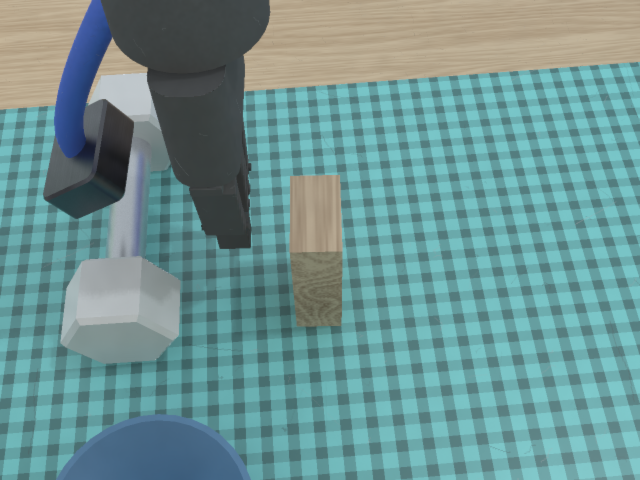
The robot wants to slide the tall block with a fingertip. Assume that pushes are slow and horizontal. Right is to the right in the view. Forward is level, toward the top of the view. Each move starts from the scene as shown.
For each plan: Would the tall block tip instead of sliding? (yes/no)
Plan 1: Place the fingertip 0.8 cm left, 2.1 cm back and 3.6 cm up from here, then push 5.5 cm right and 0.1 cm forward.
yes
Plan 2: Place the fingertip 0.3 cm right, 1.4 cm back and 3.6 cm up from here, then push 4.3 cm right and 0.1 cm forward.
yes
